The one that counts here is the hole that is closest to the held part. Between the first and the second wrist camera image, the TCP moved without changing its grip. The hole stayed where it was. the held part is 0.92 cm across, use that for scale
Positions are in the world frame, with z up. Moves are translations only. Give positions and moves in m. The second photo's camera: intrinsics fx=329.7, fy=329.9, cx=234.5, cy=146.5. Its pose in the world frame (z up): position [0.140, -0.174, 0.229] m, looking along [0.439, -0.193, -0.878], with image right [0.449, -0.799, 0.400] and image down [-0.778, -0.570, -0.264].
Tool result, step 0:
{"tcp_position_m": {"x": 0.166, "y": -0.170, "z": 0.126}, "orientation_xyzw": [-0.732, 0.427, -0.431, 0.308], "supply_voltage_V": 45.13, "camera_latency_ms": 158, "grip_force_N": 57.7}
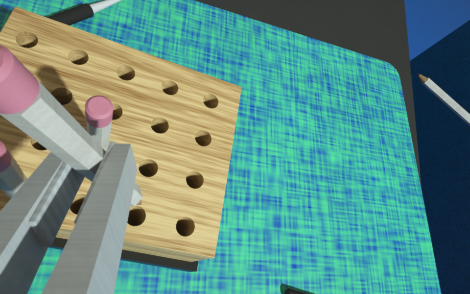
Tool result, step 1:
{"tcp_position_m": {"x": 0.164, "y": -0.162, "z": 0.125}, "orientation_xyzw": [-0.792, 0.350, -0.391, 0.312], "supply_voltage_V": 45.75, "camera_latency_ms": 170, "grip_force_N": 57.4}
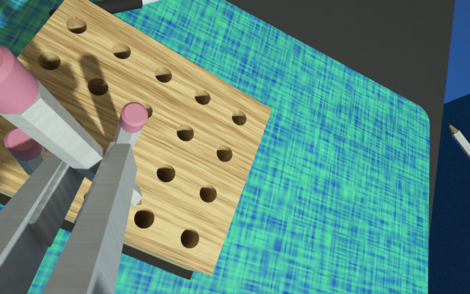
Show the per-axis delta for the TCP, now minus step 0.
{"x": -0.002, "y": 0.008, "z": -0.001}

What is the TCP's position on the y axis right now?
-0.162
